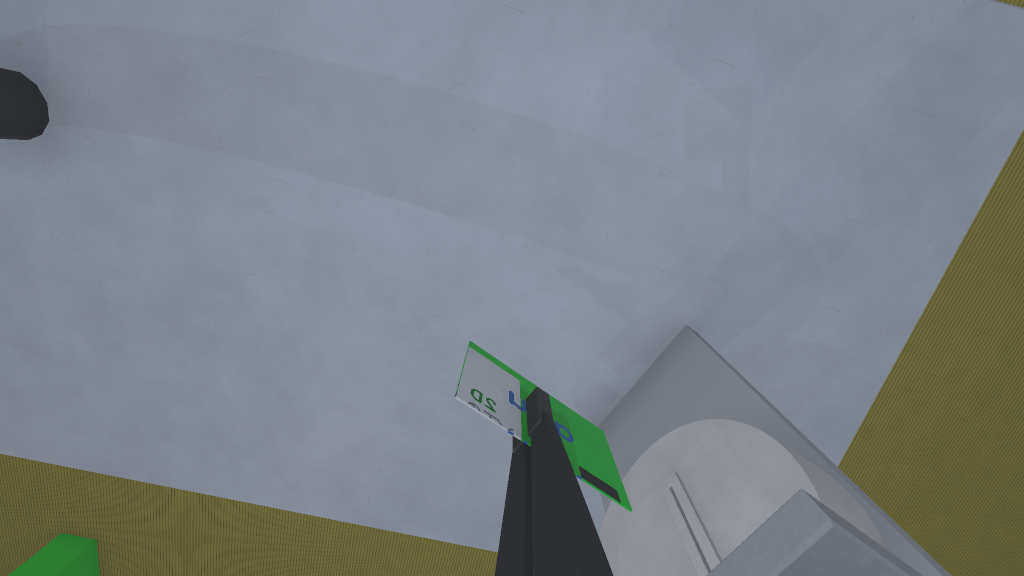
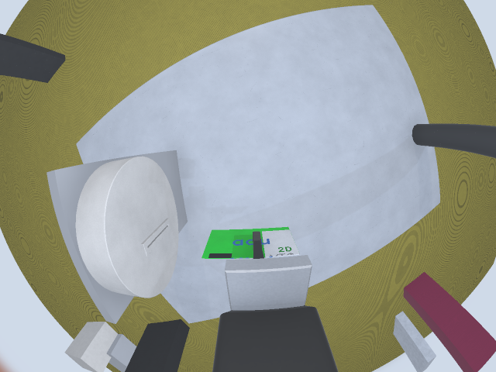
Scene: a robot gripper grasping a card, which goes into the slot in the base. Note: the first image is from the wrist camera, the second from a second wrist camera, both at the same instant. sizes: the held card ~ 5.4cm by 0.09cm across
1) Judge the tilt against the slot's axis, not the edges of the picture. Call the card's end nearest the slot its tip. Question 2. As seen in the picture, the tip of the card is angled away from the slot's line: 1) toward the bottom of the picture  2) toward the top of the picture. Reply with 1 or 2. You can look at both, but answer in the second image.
2
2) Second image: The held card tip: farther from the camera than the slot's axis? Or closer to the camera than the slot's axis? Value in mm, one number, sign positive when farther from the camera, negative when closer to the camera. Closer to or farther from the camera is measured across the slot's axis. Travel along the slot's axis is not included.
2.5
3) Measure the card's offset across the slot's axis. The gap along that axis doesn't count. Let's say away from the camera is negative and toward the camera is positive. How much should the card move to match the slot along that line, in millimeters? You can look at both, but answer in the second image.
+2.5 mm
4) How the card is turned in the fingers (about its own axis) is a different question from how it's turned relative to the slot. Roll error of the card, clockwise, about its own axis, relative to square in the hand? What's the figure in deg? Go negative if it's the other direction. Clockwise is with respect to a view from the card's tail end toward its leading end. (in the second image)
0
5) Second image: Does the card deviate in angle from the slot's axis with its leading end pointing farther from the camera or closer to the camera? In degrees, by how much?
1° closer
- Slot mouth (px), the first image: (688, 527)
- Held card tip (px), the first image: (615, 466)
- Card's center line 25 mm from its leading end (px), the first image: (573, 438)
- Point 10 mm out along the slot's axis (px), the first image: (672, 518)
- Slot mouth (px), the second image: (159, 235)
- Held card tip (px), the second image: (207, 242)
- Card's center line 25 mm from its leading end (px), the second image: (232, 242)
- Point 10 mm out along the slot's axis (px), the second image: (167, 235)
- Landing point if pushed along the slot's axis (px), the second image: (160, 243)
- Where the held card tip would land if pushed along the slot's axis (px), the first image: (702, 518)
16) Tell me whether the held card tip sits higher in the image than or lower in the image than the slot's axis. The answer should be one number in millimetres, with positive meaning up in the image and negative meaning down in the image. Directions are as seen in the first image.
6.9
